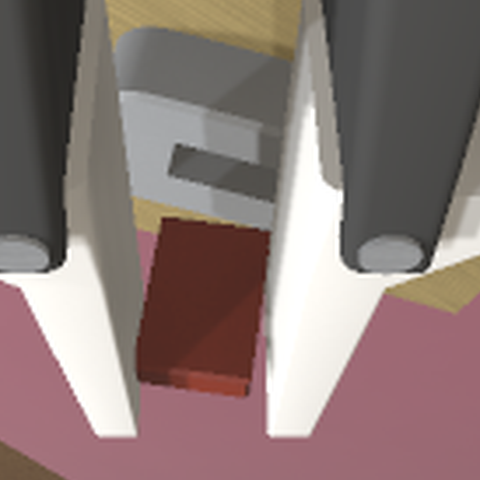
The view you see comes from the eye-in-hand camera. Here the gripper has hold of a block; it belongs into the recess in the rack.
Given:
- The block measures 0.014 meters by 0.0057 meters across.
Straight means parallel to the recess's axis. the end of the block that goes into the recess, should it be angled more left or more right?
right
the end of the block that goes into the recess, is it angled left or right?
left
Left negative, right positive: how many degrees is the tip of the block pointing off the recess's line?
-2°
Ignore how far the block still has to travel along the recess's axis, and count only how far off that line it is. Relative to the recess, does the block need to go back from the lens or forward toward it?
Back from the lens, 4.0 mm.
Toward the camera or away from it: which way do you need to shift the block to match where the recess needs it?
Away
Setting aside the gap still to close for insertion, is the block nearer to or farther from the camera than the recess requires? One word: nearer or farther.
nearer
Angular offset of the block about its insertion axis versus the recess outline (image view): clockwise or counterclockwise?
counterclockwise
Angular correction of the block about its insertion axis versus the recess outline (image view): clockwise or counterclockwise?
clockwise
